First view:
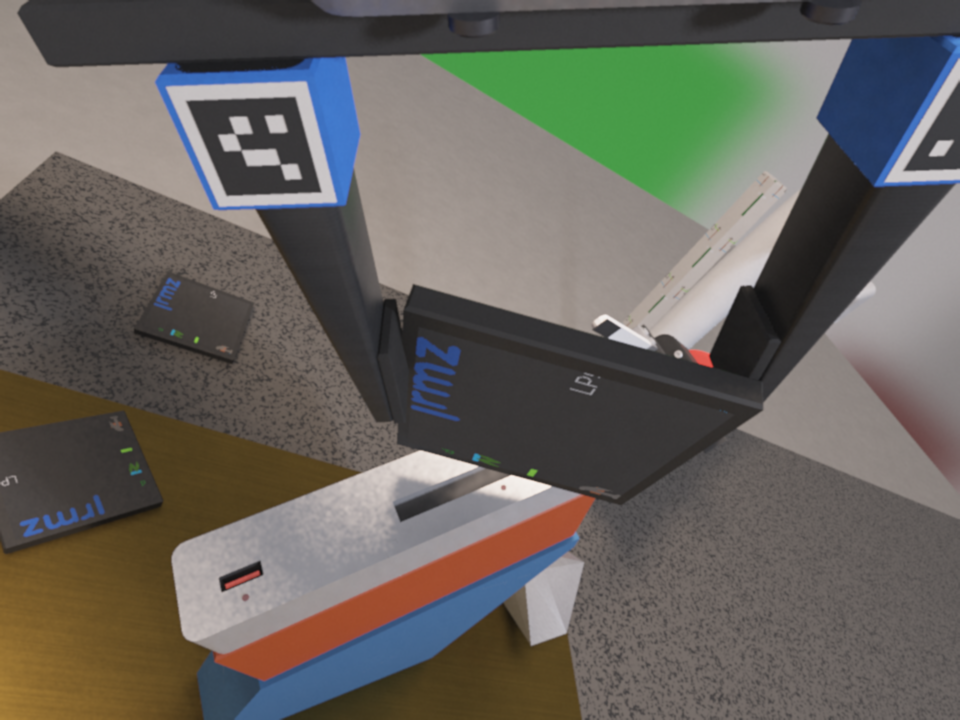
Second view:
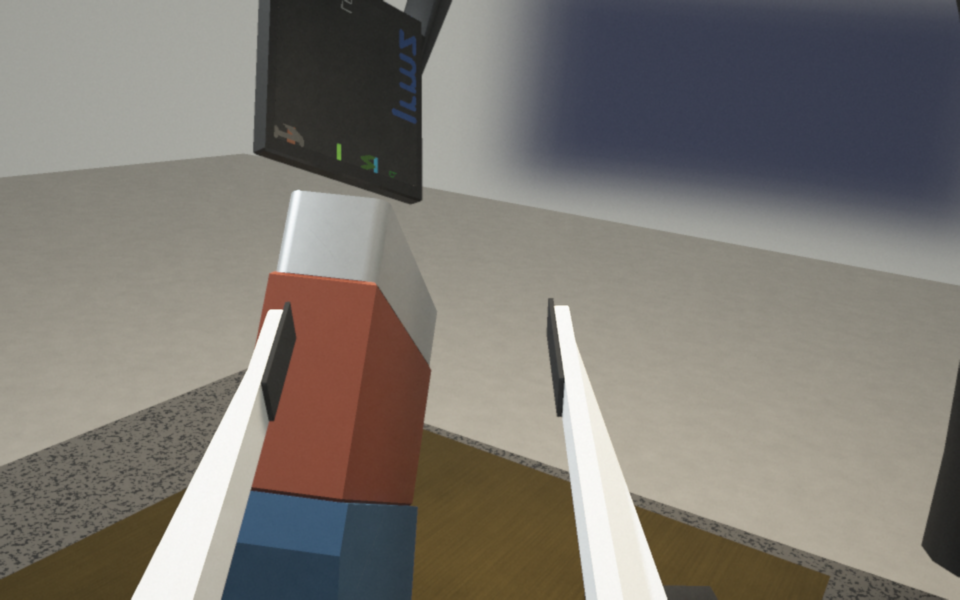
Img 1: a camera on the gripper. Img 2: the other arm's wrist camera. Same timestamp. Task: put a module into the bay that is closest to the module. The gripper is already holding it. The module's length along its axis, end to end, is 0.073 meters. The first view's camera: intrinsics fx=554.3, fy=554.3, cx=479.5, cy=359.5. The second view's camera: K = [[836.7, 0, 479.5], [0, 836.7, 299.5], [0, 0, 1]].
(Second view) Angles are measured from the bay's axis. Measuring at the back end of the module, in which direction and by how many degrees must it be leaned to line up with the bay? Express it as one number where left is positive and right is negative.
-9°

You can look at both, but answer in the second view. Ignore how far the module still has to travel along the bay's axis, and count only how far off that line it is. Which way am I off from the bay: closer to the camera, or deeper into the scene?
Deeper into the scene.

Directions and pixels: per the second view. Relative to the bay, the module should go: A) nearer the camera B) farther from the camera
A

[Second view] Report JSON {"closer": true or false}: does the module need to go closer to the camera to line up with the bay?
{"closer": true}

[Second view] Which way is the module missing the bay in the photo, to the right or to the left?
It's missing it to the left.

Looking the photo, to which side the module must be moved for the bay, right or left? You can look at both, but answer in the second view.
Right

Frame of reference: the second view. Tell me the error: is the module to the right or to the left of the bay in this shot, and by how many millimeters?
To the left, 7.6 millimeters
